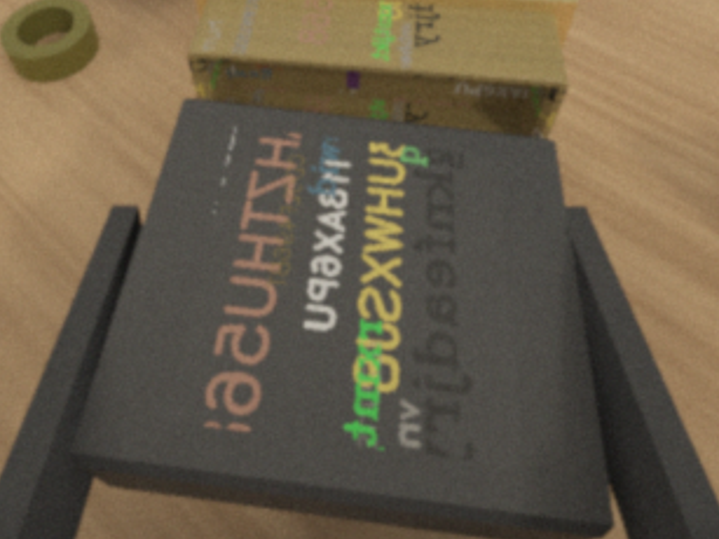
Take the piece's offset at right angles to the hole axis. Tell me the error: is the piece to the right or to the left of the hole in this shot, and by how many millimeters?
To the left, 1 millimeter
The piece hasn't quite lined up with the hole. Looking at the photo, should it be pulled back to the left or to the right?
It should be pulled back to the right.
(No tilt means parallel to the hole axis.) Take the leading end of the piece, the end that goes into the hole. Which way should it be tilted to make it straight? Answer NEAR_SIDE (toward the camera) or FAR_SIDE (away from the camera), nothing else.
FAR_SIDE
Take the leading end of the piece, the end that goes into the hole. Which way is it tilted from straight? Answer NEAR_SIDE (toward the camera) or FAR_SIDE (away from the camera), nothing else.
NEAR_SIDE
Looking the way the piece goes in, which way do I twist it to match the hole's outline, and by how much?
Counterclockwise, 3°
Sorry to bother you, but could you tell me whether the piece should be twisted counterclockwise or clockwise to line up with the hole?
Counterclockwise
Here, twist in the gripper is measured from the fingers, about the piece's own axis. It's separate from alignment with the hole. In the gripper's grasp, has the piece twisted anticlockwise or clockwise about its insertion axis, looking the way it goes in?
Clockwise
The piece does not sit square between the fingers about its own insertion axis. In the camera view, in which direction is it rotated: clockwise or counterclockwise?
Clockwise
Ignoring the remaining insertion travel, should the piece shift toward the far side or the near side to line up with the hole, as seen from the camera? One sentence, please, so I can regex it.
It should shift toward the far side.
